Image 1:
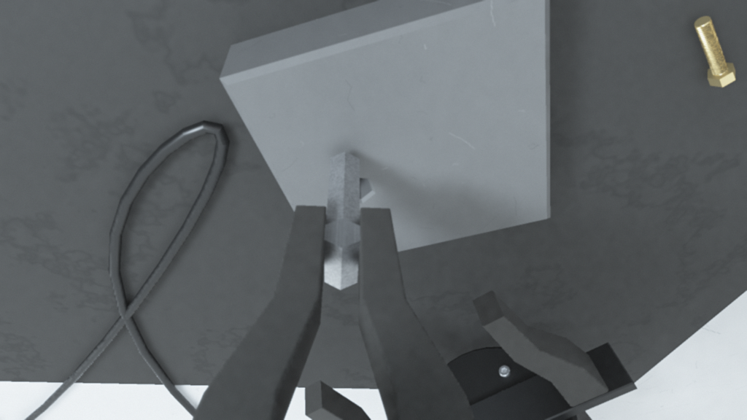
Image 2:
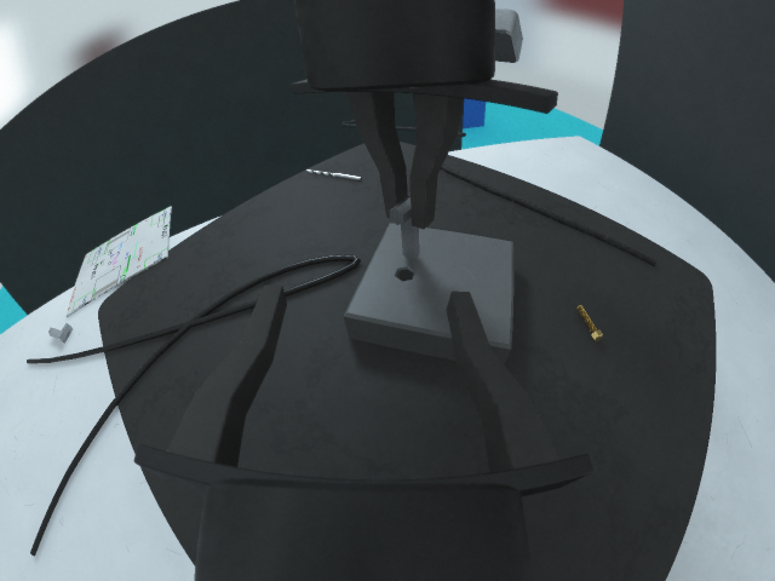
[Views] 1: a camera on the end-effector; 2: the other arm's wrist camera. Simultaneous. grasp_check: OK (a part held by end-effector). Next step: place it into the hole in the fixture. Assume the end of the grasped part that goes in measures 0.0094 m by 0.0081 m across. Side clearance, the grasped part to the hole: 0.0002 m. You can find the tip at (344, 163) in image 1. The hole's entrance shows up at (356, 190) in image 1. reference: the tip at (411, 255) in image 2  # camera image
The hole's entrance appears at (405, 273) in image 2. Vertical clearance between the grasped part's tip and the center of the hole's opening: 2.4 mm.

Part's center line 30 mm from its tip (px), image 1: (342, 241)
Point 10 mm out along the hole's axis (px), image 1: (358, 212)
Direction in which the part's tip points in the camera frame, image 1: [-0.02, -0.70, 0.72]
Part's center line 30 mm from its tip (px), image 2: (408, 209)
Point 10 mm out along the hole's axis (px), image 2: (404, 259)
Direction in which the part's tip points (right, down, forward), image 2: [0.08, 0.69, 0.71]
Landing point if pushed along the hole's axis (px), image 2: (411, 258)
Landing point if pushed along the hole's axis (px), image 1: (344, 158)

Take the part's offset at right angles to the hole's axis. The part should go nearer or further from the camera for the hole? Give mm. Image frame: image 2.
Nearer, 12.5 mm.

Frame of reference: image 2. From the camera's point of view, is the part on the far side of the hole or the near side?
The far side

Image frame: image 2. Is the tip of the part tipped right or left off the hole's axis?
Right

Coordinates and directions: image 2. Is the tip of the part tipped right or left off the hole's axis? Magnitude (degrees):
Right, 2°

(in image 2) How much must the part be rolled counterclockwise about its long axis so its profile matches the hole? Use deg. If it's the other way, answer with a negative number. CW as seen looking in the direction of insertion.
19

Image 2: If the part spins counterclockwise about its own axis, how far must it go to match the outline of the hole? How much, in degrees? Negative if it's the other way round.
19

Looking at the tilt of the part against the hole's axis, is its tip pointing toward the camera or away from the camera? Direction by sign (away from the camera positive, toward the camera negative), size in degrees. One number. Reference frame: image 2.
-1

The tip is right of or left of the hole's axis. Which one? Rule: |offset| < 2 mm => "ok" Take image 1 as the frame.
Left

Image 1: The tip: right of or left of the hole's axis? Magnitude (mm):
Left, 3.3 mm
